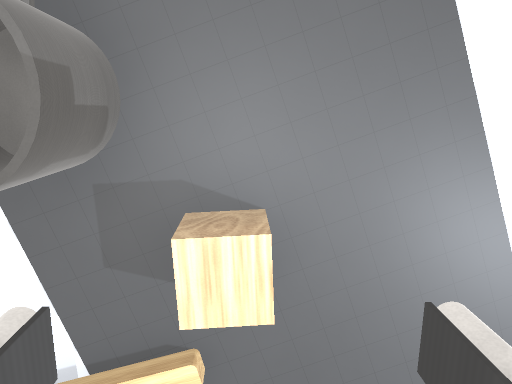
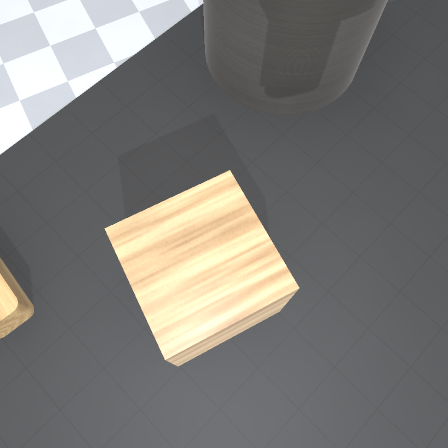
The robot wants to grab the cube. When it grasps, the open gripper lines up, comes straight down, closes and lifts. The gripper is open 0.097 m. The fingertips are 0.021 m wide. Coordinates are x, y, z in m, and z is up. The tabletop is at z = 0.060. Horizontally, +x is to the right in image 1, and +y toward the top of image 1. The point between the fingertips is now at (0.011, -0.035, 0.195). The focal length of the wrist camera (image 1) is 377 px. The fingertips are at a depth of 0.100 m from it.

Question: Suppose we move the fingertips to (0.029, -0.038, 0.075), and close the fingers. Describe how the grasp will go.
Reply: A finger hits the cube on the way in.

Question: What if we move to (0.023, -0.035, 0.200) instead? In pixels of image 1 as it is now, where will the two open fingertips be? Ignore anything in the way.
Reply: (95, 353) and (476, 347)
